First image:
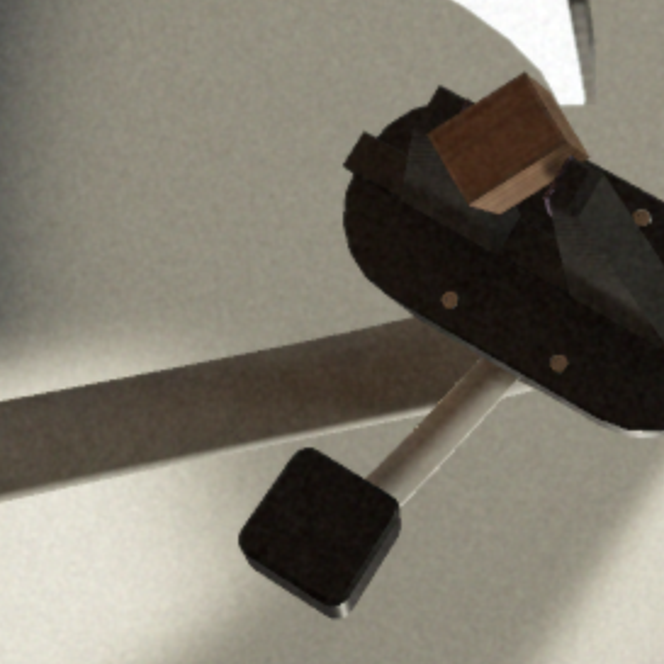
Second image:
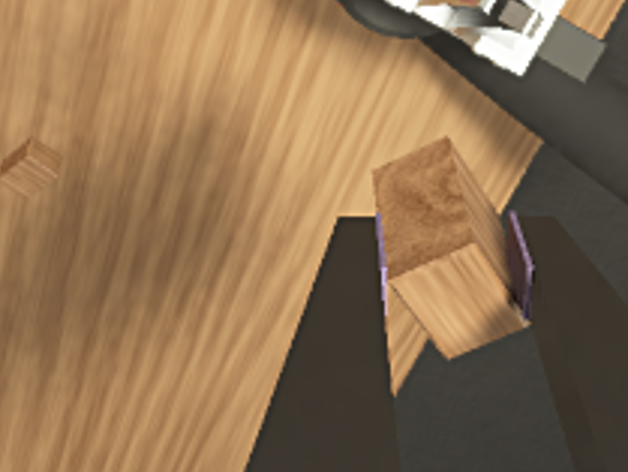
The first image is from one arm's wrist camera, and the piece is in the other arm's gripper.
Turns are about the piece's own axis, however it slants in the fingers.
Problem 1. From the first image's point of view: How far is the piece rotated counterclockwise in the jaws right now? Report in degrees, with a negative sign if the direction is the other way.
-30

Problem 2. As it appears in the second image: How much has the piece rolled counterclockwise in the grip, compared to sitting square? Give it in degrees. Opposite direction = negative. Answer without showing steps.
30

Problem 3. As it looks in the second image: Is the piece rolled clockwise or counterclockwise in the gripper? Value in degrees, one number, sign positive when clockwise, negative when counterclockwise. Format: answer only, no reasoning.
-30

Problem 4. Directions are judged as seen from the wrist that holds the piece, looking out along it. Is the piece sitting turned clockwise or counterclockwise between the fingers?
Counterclockwise
